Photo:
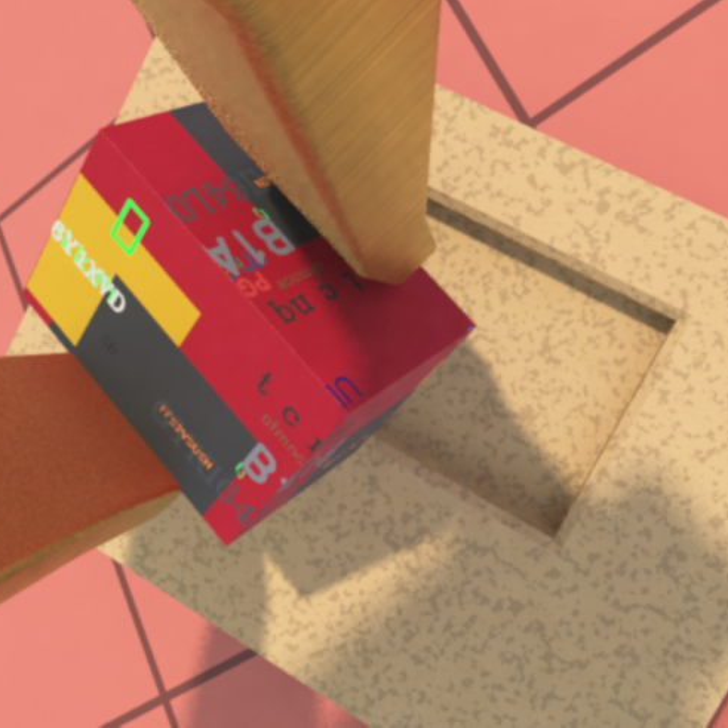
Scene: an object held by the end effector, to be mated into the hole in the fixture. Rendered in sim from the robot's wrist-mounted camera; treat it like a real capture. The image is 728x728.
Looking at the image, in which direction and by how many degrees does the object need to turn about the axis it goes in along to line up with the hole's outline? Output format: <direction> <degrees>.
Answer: counterclockwise 19
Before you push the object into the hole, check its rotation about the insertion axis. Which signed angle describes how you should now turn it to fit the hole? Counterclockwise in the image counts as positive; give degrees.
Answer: +19°
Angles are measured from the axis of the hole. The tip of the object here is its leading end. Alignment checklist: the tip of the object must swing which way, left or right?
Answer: left
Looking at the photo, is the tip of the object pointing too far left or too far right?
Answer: It's pointing too far right.
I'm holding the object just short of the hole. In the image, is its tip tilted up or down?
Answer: Up
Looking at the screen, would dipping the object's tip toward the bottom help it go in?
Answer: Yes
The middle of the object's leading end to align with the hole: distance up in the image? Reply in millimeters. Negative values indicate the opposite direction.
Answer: -9.9
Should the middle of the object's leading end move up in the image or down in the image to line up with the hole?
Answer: Down
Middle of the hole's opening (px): [462, 351]
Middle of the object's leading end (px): [306, 277]
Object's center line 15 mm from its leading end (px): [232, 314]
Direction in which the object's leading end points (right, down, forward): [0.61, -0.33, 0.72]
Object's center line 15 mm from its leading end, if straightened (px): [272, 271]
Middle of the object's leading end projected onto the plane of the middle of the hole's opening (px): [330, 281]
